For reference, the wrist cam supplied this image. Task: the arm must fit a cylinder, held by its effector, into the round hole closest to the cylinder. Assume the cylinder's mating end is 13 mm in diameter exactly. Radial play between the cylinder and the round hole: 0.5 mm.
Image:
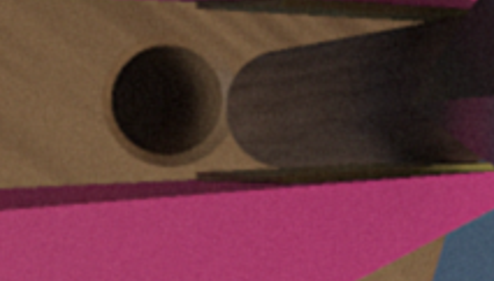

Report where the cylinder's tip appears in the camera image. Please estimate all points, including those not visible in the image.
(284, 109)
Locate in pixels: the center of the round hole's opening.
(171, 100)
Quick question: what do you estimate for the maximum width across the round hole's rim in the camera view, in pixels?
112 px
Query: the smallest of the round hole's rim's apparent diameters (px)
111 px
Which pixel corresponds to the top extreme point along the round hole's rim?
(172, 44)
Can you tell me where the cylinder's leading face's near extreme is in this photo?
(225, 108)
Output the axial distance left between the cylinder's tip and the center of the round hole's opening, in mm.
33.9 mm
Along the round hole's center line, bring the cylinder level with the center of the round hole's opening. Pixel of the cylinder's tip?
(182, 107)
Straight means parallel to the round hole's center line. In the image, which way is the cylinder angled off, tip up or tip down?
Tip down
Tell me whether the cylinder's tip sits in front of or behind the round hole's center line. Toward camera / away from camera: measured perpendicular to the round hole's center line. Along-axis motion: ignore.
Behind
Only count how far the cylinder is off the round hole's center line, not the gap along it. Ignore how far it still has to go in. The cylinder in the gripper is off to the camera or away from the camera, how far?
Away from the camera, 1.3 mm.
